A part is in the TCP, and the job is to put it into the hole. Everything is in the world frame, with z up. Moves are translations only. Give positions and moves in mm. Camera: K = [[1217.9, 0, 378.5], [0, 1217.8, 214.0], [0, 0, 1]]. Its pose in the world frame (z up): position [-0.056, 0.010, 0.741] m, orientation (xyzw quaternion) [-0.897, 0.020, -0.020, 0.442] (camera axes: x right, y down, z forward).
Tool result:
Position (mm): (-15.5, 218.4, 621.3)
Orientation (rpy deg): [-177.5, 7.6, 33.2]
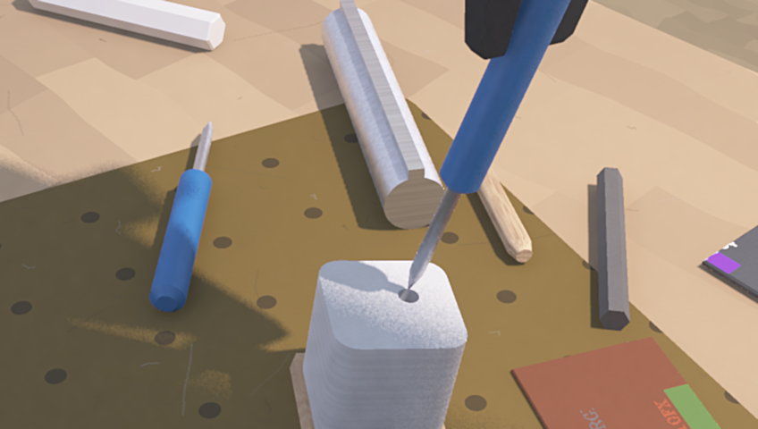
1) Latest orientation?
[-177.5, 7.6, 33.2]
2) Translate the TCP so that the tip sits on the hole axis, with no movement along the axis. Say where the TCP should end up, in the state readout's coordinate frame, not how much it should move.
(-15.4, 217.3, 621.3)
